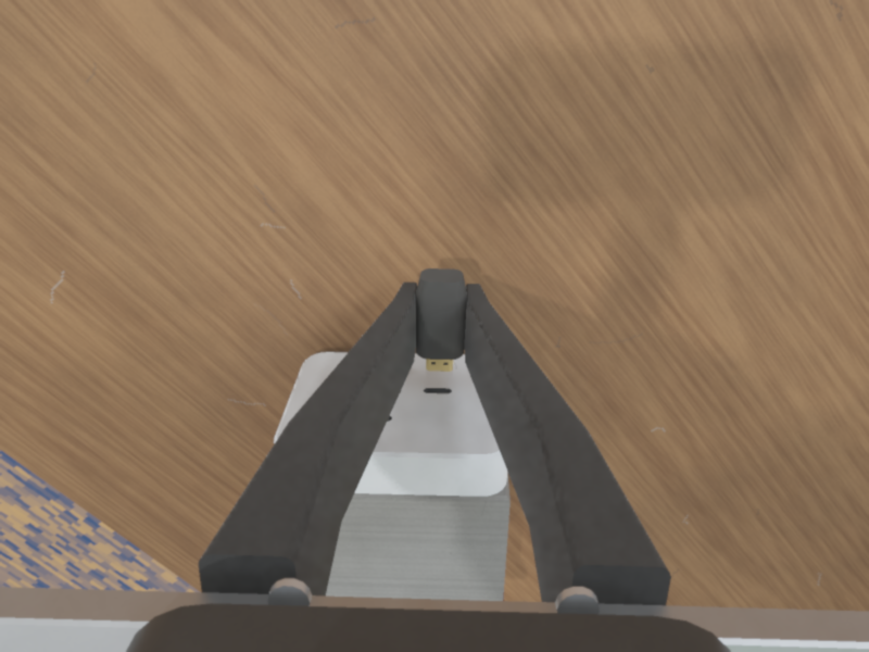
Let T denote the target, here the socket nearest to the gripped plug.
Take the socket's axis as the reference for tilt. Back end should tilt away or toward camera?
away
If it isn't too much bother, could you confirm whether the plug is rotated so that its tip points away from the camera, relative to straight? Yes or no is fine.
Yes
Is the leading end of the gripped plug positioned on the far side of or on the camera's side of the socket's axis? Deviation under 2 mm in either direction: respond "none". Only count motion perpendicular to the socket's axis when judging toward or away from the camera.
Far side
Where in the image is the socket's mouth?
(437, 390)
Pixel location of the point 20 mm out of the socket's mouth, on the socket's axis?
(437, 334)
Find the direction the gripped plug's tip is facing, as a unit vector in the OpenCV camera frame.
[-0.02, 0.81, 0.59]
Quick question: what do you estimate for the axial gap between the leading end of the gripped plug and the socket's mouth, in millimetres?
5.4
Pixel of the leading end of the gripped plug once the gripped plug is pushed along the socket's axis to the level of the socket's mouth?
(439, 383)
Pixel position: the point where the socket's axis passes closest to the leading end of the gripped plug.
(437, 376)
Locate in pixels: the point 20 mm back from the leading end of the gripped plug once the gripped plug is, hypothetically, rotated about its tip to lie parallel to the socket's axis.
(439, 311)
